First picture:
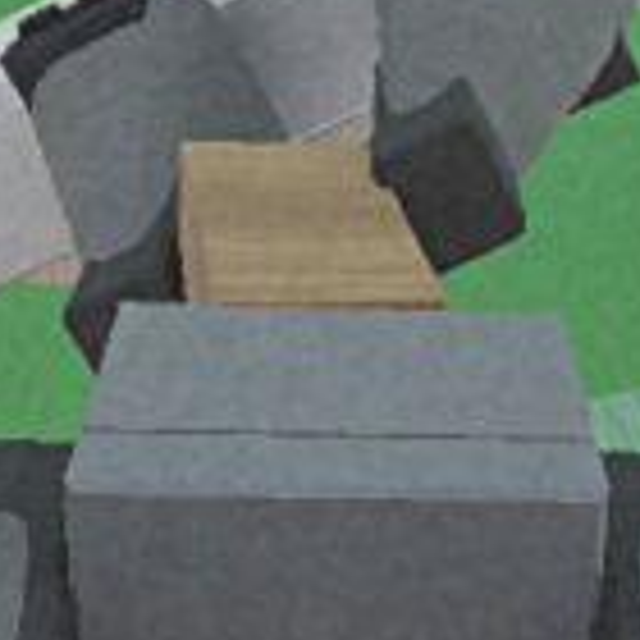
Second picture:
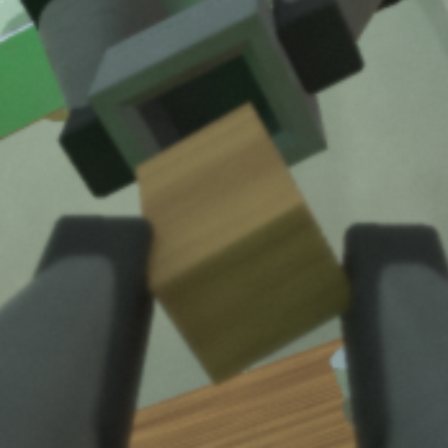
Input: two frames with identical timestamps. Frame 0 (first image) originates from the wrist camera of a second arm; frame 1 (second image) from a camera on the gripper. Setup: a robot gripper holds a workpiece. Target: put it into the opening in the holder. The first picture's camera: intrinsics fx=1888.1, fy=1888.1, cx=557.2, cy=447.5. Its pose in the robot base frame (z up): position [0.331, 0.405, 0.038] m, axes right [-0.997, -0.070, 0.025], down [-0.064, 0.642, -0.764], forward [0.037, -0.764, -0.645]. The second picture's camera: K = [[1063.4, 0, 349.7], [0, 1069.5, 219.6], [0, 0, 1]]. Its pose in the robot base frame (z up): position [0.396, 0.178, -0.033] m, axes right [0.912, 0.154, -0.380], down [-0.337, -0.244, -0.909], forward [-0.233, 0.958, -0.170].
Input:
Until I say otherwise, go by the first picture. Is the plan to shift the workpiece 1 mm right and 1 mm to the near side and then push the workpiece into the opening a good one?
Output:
No. Tilt the workpiece's rear end 8° right, pivoting on its tip. Then make that move, and slide it straight in.
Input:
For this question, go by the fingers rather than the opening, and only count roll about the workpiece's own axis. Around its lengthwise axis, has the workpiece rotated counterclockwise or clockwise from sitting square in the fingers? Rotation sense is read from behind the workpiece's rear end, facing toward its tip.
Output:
Counterclockwise
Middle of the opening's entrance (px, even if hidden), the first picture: (341, 474)
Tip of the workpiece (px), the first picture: (330, 379)
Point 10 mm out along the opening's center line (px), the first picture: (343, 408)
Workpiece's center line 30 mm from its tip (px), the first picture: (282, 235)
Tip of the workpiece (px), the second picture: (217, 174)
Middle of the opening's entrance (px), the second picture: (210, 123)
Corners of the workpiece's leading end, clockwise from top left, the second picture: (136, 167), (249, 102), (294, 181), (185, 244)
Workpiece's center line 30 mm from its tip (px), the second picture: (248, 267)
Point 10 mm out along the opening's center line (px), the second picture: (208, 149)
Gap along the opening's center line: 17 mm
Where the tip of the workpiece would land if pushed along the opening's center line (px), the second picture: (219, 127)
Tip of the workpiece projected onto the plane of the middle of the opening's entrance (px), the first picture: (326, 489)
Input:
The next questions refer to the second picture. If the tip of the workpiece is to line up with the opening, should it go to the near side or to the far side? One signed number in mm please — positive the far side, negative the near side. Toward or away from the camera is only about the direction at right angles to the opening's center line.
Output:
0
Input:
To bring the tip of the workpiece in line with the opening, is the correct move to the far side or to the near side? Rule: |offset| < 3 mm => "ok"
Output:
ok
